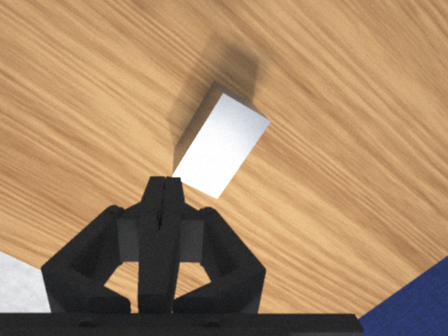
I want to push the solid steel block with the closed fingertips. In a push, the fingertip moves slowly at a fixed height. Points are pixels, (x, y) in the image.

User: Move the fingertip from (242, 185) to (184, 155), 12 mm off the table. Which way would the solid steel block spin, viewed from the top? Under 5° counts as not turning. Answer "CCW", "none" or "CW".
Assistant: CW
